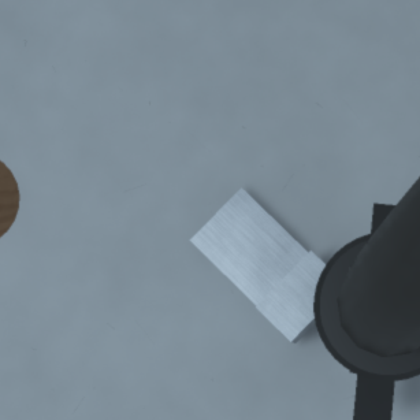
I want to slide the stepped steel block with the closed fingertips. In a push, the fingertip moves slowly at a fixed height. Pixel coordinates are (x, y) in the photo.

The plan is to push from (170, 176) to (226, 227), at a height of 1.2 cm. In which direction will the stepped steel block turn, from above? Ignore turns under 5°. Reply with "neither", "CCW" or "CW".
neither
